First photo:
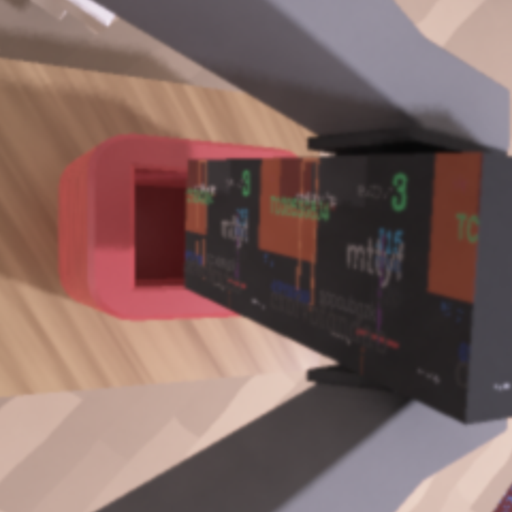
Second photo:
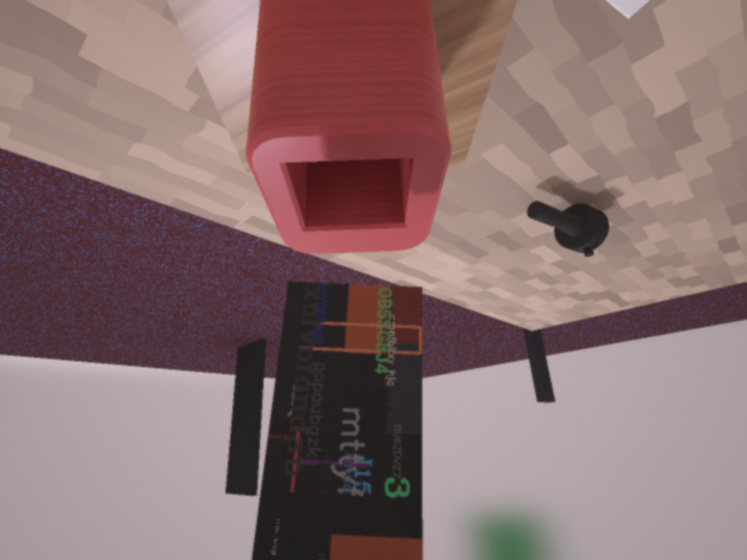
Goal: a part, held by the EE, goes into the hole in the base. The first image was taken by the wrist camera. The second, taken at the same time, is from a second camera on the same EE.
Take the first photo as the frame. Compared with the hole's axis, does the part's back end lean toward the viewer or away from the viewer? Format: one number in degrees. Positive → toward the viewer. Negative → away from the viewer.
0
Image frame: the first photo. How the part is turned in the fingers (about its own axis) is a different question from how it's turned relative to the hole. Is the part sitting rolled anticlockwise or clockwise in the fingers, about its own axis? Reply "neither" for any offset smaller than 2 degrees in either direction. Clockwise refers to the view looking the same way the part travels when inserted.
neither
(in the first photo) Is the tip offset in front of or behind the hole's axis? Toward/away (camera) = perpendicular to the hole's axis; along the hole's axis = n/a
Behind
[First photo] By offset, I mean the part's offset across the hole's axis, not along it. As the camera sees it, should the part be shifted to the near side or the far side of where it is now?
the near side
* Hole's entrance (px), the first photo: (197, 229)
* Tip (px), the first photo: (250, 226)
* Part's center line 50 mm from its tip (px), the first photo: (352, 246)
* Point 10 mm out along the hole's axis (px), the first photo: (209, 228)
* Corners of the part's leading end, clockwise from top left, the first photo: (187, 159), (310, 169), (305, 286), (184, 288)
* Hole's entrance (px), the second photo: (352, 199)
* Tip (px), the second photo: (357, 305)
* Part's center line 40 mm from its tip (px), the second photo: (345, 498)
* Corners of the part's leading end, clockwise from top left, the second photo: (288, 281), (422, 286), (410, 323), (308, 319)
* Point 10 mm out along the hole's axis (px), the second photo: (353, 235)
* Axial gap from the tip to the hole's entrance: 26 mm
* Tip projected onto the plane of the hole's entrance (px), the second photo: (354, 208)
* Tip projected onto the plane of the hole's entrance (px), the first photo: (214, 228)
